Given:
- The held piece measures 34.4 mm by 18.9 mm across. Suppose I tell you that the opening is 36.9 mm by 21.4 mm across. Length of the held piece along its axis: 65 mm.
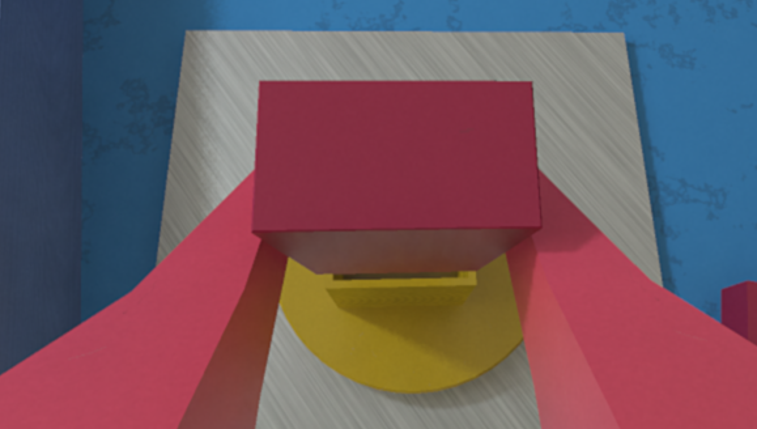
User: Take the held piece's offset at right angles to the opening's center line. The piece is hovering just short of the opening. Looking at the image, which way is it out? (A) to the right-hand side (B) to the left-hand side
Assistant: B

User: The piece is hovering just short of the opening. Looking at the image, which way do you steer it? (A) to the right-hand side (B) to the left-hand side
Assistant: A

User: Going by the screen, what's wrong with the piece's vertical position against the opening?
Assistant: It's low

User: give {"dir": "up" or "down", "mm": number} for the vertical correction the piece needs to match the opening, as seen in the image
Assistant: {"dir": "up", "mm": 6}

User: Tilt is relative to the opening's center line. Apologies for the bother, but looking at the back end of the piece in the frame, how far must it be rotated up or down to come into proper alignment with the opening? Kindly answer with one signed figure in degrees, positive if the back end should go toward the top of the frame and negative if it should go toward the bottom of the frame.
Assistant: +6°

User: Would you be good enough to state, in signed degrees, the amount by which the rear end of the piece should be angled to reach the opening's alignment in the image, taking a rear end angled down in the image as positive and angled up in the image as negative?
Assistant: -6°
